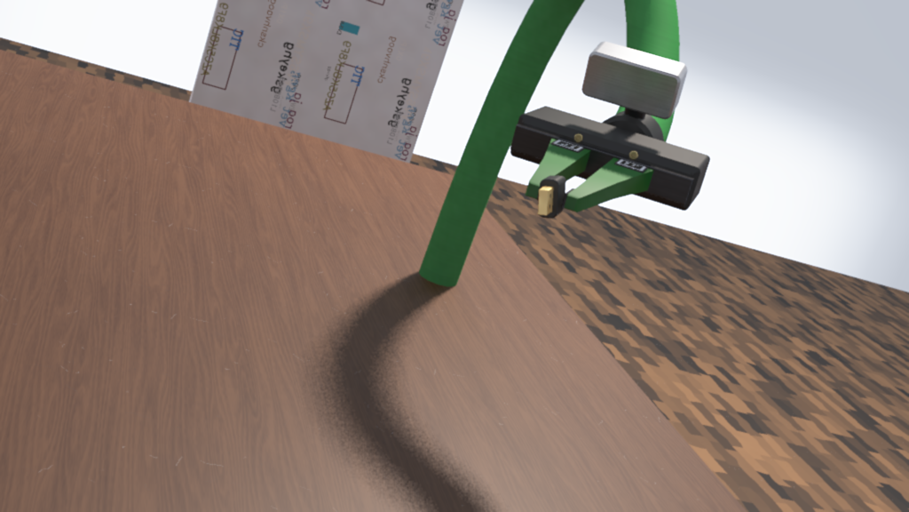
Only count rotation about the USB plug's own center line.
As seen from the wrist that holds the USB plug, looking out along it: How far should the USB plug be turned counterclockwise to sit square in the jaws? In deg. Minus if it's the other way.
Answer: +13
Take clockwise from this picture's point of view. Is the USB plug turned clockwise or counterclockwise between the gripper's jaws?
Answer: counterclockwise
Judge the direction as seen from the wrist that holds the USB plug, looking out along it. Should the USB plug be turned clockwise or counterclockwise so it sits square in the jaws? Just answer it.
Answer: counterclockwise
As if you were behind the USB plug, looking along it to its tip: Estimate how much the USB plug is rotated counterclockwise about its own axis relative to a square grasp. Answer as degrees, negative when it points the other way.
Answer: -13
